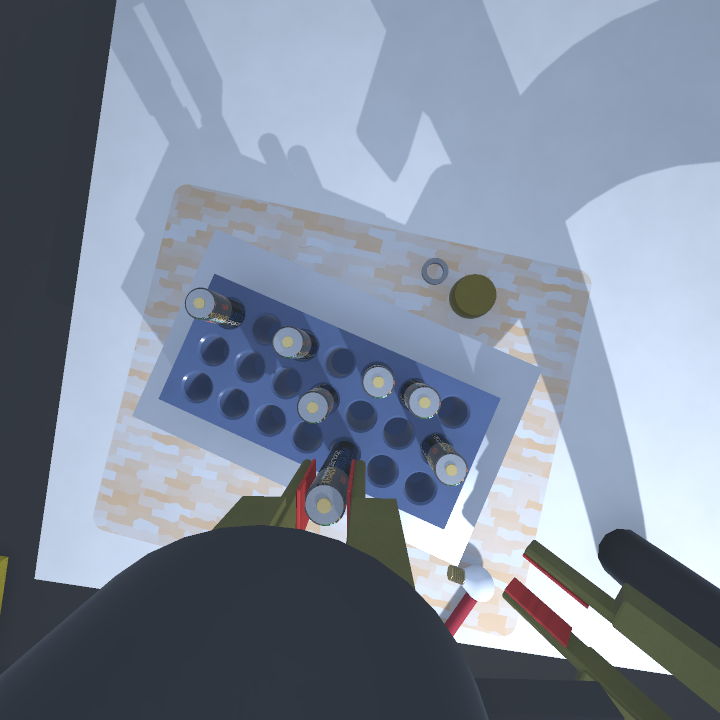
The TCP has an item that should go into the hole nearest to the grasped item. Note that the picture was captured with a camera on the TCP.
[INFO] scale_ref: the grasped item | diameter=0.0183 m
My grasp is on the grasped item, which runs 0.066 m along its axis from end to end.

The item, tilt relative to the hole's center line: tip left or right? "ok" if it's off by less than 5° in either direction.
ok

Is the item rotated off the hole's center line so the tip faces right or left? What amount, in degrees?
Right, 2°

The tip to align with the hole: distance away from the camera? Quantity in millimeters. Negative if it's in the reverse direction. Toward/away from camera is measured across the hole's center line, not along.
+0.5

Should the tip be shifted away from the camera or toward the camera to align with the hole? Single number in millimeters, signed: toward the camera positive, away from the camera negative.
-0.5

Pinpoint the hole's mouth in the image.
(344, 453)

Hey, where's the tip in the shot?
(344, 454)

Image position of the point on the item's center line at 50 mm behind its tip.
(330, 489)

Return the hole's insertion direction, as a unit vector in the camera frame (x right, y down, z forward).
[0.03, 0.03, 1.00]

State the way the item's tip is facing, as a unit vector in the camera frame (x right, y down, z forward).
[0.07, 0.03, 1.00]

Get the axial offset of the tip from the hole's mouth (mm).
3.3 mm

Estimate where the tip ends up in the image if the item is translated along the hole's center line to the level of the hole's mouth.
(345, 453)
